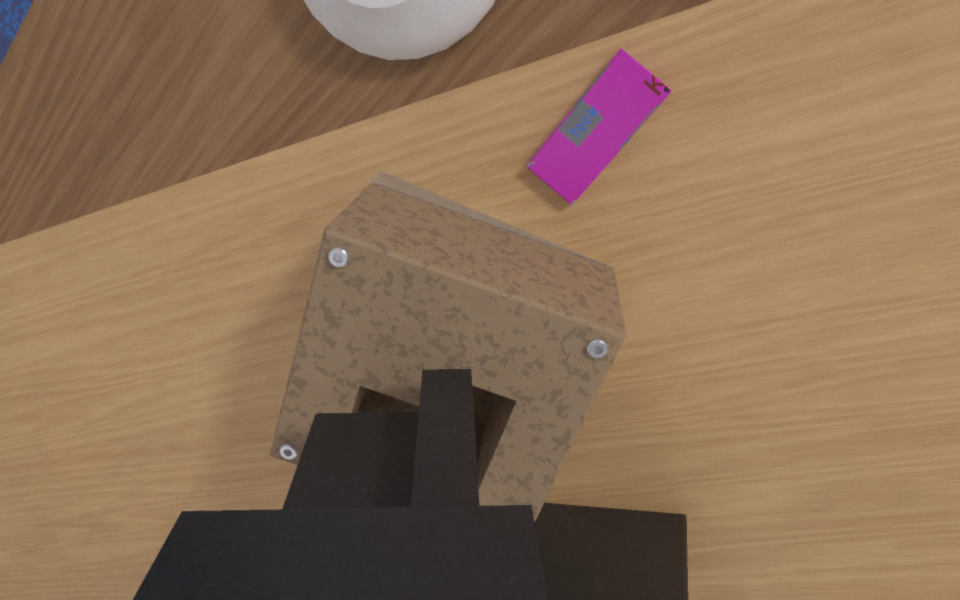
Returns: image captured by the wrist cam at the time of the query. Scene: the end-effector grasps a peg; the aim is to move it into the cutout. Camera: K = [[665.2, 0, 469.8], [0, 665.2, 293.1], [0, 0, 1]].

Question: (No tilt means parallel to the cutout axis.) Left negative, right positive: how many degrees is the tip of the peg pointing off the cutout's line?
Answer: -7.7°
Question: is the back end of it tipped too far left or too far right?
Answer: right
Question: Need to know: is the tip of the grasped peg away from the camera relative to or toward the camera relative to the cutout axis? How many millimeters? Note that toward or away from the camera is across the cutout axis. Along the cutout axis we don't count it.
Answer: 7.1 mm toward
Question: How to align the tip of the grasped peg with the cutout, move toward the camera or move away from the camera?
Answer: Away
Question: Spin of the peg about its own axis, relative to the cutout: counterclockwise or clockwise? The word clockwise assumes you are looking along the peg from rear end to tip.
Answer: Counterclockwise
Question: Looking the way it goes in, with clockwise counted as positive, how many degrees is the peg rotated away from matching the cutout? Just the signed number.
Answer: -18.2
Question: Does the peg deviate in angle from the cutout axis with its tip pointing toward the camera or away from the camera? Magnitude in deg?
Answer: 4.5° away
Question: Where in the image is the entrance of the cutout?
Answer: (422, 434)
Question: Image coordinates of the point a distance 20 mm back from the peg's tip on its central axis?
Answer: (388, 485)
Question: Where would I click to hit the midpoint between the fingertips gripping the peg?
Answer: (380, 540)
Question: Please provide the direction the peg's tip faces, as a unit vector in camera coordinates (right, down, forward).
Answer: [-0.03, -0.37, 0.93]
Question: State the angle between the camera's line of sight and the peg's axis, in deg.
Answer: 34.0
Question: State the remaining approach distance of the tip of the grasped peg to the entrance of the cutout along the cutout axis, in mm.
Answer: 13.0 mm
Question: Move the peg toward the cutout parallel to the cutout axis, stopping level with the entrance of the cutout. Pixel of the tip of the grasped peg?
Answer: (406, 406)
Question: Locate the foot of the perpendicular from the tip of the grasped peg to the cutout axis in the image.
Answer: (412, 464)
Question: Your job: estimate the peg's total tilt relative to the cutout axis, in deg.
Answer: 8.9
